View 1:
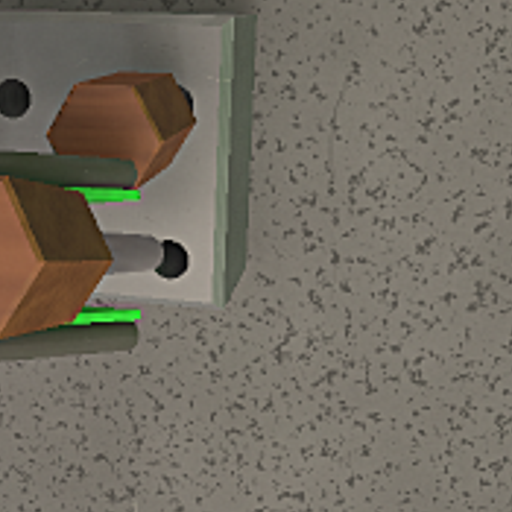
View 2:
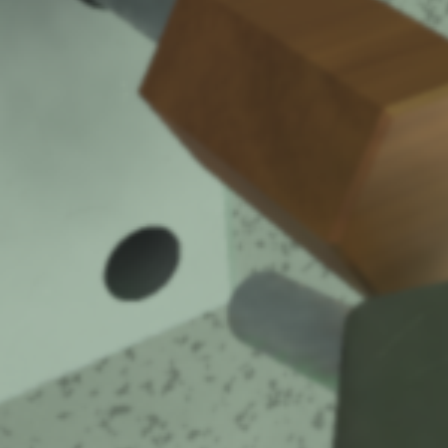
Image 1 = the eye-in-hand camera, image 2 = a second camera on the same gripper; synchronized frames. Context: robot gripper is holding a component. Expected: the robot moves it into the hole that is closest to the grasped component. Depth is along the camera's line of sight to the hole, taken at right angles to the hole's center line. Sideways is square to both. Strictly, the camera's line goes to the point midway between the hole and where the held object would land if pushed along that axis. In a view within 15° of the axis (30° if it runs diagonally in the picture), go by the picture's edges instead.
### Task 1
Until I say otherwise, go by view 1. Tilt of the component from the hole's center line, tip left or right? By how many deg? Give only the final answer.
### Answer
1° left
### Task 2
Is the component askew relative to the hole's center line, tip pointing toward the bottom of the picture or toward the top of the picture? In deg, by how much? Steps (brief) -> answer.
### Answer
Tip at (145, 253)
50 mm back along its center line: (47, 253)
If it were straight, that would be at (44, 359)
The difference has a component of 101.4 px toward the top of the picture
At about 8.0 px/mm, that's 101.4 / 8.0 = 12.7 mm
Its rear end leans asin(12.7 / 50) = 15° that way, so its tip points toward the bottom of the picture
=> 15° down
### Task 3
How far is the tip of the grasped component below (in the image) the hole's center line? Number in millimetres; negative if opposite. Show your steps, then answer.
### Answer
Tip at (145, 253), hole at (169, 259)
Gap along the axis ≈ 20.2 mm
Pushed straight in, it lands at (172, 226)
Its miss has a component of 33.7 px toward the top of the picture
Scale that way ≈ 5.09 px/mm
Offset = 33.7 / 5.09 = 6.6 mm
=> -6.6
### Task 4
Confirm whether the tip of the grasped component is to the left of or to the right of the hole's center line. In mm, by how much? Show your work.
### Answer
Tip at (145, 253), hole at (169, 259)
Gap along the axis ≈ 20.2 mm
Pushed straight in, it lands at (172, 226)
Its miss has a component of 3.4 px right
Scale that way ≈ 5.12 px/mm
Offset = 3.4 / 5.12 = 0.7 mm
=> 0.7 mm right
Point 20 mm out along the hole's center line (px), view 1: (143, 290)
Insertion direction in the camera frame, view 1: [0.16, -0.25, 0.95]
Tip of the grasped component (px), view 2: (261, 307)
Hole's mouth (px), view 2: (143, 263)
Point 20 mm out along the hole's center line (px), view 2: (259, 375)
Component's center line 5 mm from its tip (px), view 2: (293, 324)
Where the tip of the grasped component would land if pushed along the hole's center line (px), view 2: (140, 200)
